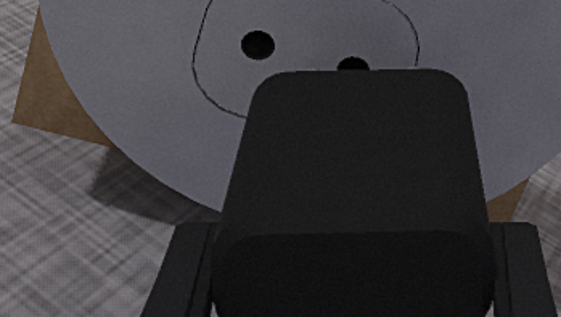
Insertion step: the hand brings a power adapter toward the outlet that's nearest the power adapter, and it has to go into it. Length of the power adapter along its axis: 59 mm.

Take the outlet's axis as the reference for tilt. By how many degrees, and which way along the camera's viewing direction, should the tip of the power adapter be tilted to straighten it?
6° toward the camera

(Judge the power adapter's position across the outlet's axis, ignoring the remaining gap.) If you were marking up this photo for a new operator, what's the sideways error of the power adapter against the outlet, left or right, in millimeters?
Right, 11.1 mm

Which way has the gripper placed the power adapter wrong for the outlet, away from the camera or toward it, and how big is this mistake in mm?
Away from the camera, 1.7 mm.

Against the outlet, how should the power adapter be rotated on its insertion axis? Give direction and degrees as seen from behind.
Clockwise 19°
